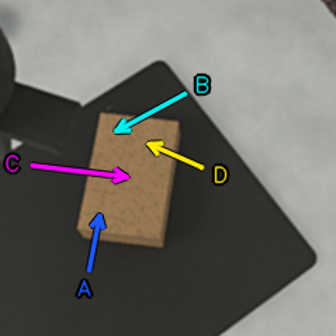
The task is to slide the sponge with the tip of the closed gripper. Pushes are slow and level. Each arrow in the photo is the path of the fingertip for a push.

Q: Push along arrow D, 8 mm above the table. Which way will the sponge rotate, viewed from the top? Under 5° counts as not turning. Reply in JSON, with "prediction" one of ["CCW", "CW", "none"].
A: {"prediction": "CCW"}

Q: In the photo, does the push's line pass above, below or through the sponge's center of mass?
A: Above it

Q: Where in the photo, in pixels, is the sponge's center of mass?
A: (131, 179)

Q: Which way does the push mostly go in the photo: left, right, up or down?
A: left

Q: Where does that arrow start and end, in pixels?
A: From (201, 167) to (149, 144)
